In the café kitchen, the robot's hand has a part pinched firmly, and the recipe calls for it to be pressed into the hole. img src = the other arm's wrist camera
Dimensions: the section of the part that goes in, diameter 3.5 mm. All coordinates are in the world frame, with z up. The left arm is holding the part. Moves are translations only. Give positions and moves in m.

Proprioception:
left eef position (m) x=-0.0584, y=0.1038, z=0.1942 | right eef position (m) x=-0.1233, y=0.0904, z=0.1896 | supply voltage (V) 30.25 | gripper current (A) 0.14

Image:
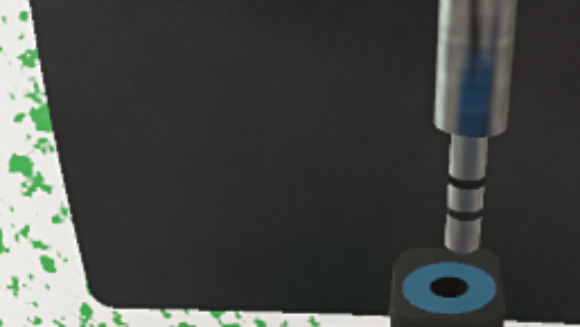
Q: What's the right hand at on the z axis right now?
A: 0.1896 m
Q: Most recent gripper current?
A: 0.14 A
